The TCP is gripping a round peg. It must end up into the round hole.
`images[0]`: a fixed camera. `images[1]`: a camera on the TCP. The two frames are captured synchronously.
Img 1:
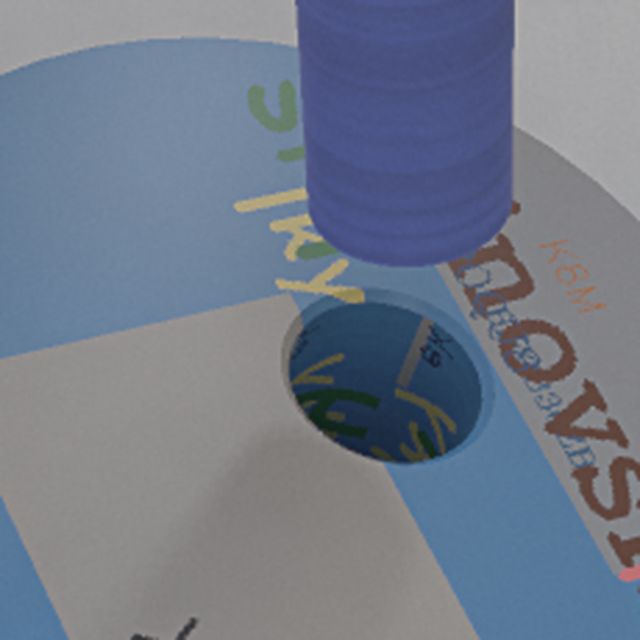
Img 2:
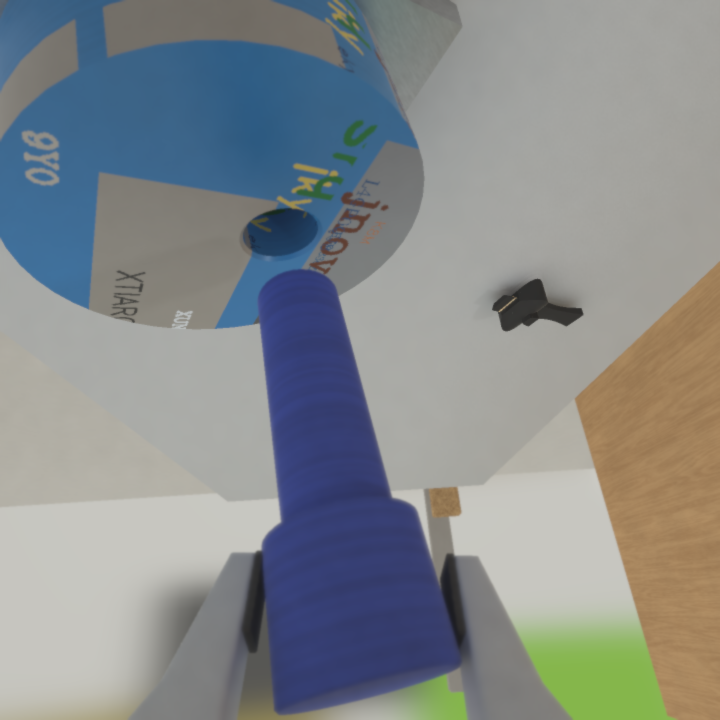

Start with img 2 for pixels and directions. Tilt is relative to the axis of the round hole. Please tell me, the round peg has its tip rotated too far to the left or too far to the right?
Too far to the right.
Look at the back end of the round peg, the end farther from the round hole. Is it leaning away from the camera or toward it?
Toward it
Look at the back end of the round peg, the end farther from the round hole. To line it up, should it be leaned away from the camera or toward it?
Away
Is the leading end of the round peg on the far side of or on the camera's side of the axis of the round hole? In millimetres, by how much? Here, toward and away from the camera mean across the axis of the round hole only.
6.4 mm to the camera's side
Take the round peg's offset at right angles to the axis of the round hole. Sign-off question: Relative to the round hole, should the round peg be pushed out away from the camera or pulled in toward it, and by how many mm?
Out away from the camera, 6.4 mm
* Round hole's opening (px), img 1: (388, 375)
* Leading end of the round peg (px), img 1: (409, 199)
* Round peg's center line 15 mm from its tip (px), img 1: (407, 104)
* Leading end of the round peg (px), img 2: (298, 300)
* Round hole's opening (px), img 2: (281, 236)
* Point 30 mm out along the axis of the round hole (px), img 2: (299, 309)
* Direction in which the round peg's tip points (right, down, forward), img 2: [-0.21, -0.76, 0.62]
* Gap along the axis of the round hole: 30.2 mm
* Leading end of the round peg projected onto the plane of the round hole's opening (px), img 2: (280, 225)
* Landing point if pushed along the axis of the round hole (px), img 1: (352, 346)
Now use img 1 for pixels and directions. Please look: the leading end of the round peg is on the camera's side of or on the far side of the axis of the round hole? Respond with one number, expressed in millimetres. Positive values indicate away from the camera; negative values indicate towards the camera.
2.3
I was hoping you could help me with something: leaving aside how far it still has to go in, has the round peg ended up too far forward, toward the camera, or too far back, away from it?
back
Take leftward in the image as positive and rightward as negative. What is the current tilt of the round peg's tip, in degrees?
-18°
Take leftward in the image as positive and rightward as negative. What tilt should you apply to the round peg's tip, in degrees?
18°
